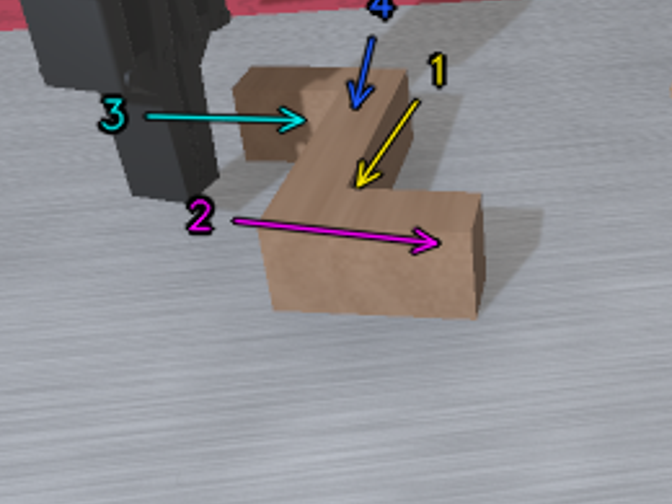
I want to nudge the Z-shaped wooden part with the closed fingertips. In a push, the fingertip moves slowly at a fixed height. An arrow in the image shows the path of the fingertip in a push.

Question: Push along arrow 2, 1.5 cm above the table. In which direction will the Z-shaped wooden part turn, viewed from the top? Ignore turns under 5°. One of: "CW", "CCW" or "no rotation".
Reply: CCW
